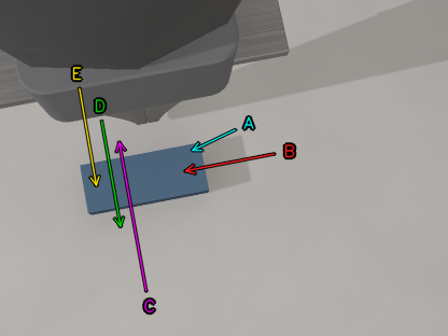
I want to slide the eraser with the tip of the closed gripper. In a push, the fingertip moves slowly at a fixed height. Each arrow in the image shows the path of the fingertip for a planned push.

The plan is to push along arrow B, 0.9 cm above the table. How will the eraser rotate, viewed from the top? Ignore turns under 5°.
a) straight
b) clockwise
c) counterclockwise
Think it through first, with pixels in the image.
The push goes from (274, 153) to (185, 170).
In the image, it goes mostly left.
The center of mass is at (145, 179).
The push's line passes through the center of mass.
Pushing left, through the center of mass, slides it with almost no turn.
Answer: a
